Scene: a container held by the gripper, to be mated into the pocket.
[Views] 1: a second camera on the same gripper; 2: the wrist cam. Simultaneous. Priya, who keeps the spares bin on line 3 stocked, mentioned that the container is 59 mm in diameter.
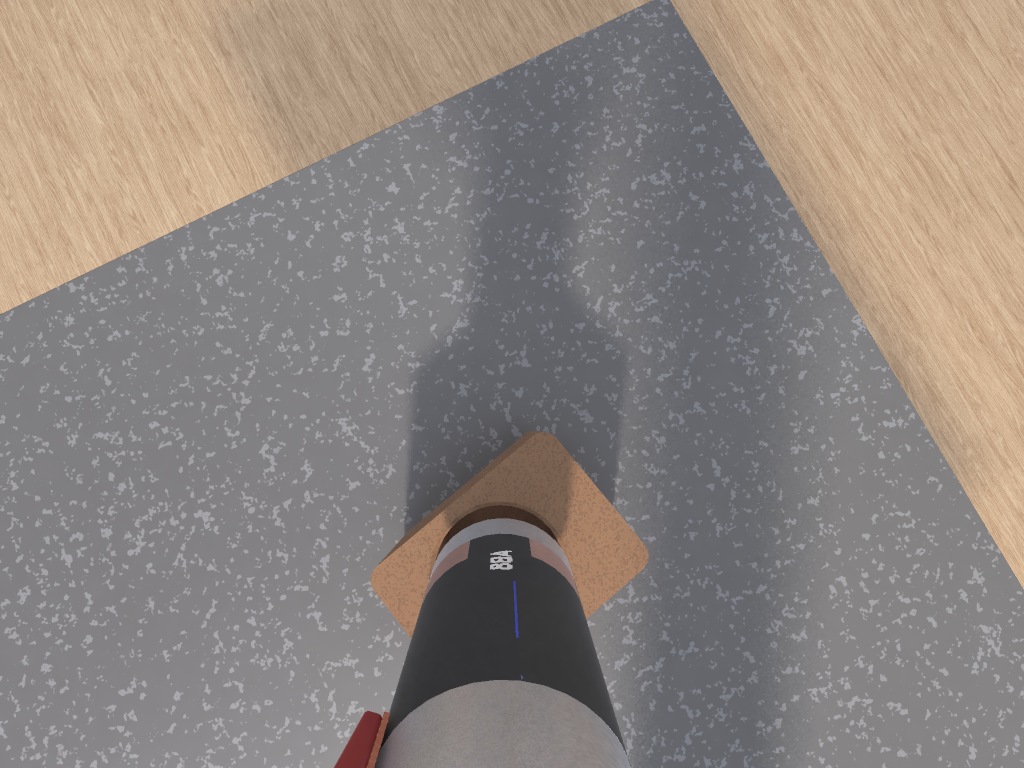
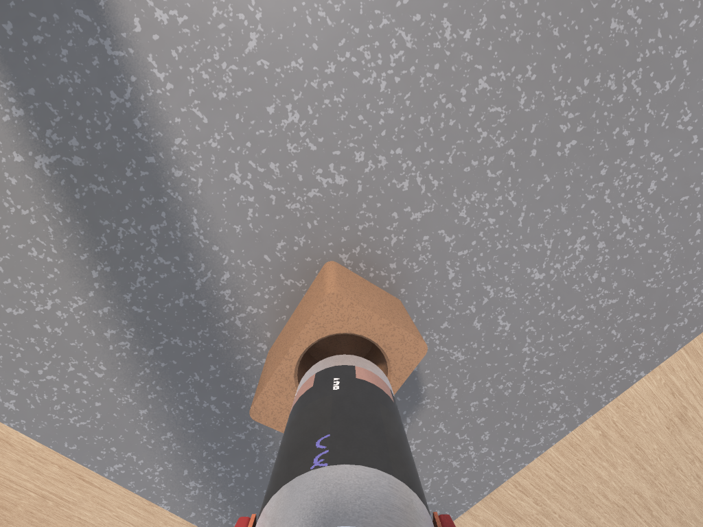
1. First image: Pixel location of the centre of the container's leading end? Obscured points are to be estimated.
(501, 584)

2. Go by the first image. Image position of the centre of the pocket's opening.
(500, 573)

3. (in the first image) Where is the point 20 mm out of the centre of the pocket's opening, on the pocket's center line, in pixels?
(500, 588)

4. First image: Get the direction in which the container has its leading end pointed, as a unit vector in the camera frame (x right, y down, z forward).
[-0.01, -0.11, 0.99]

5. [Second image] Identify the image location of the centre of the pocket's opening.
(343, 376)

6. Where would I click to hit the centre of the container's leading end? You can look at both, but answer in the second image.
(344, 399)

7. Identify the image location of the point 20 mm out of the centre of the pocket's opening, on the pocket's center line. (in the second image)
(345, 397)

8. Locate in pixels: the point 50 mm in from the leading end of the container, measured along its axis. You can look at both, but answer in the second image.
(344, 460)

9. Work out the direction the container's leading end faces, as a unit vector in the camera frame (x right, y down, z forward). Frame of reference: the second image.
[-0.01, -0.11, 0.99]

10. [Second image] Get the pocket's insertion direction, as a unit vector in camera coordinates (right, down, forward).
[-0.07, -0.29, 0.96]

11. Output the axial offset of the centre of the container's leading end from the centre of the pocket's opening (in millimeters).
20.0 mm

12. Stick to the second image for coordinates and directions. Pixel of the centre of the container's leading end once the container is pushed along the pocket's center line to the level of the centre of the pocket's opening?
(342, 379)

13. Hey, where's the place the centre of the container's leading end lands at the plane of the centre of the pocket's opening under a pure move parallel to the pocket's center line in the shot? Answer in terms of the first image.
(501, 569)

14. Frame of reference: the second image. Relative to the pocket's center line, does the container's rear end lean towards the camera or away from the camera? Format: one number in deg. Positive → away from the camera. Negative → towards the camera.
-10.8

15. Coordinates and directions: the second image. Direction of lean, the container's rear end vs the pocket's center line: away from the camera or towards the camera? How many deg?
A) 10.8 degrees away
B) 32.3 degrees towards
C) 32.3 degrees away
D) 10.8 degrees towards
D

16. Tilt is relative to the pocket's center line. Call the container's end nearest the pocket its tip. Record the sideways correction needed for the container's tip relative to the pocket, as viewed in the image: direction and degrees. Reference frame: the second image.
Left, 2.6°

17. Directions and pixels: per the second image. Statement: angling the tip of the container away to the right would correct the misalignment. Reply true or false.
false

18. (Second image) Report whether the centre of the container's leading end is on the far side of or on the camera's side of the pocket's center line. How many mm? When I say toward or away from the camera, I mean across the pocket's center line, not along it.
far side, 1.9 mm

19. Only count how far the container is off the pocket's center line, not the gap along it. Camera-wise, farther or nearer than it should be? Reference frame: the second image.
Farther
